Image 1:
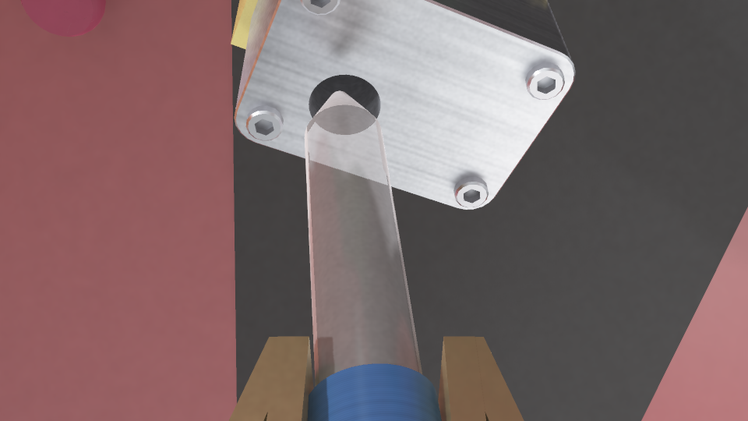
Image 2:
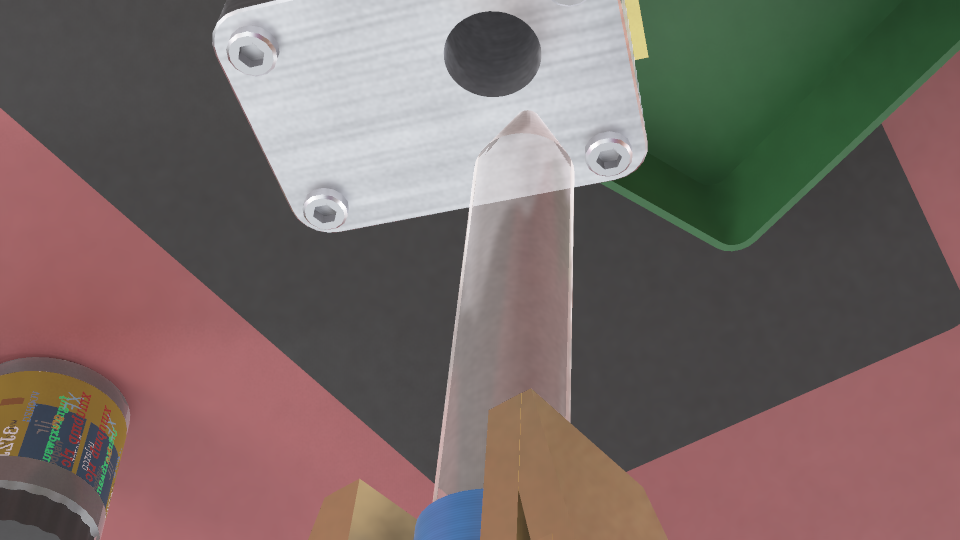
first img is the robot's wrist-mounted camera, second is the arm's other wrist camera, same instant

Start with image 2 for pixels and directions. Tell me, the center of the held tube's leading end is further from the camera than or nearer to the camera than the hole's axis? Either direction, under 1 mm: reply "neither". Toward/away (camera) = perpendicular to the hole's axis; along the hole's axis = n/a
further
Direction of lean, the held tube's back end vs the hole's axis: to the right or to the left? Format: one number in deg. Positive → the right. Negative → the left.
-3
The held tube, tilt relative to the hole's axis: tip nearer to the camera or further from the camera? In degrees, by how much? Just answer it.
nearer, 2 degrees
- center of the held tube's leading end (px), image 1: (339, 98)
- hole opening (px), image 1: (344, 105)
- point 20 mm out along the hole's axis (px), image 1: (345, 176)
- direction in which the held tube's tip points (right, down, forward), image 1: [-0.09, -0.65, 0.75]
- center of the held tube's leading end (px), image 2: (527, 119)
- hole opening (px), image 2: (492, 55)
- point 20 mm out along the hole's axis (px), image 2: (489, 145)
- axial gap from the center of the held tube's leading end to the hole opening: 7.7 mm
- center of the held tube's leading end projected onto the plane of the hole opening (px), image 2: (527, 86)
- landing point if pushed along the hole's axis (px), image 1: (339, 73)
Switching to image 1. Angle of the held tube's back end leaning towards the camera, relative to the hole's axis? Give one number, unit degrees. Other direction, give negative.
0
